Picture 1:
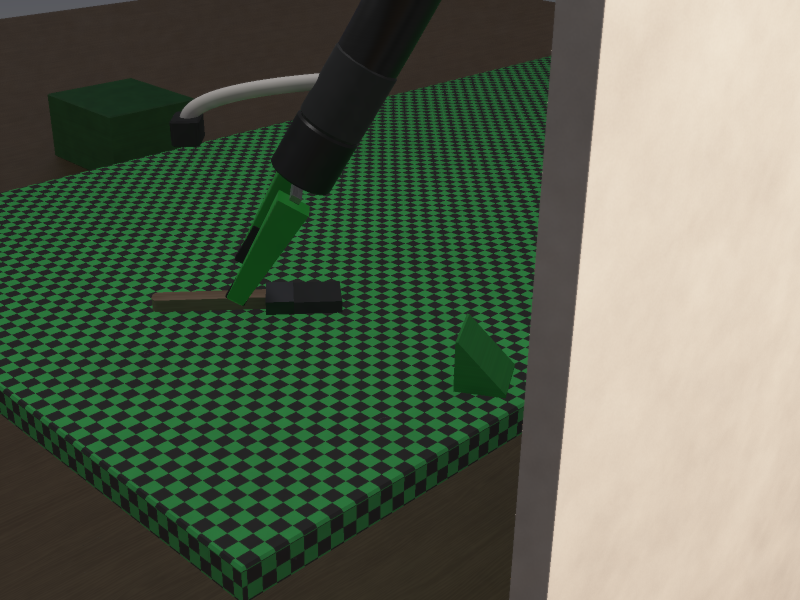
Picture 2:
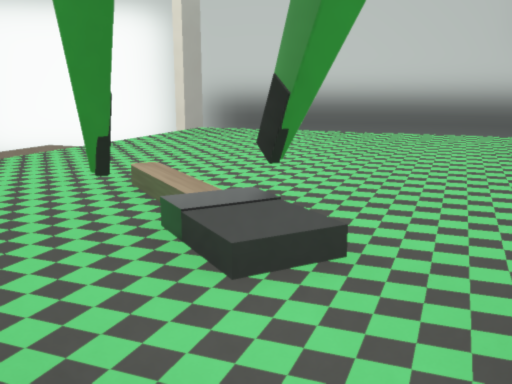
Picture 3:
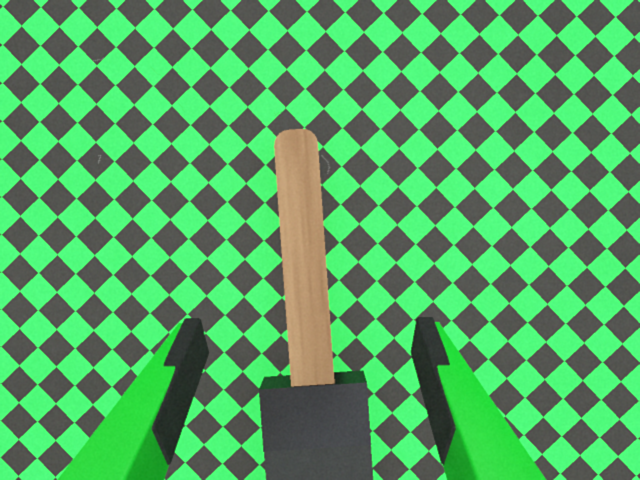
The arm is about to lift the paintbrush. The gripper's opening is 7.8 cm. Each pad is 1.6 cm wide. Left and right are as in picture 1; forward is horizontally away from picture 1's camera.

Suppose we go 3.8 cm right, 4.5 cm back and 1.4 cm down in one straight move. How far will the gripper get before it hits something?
About 3.4 cm
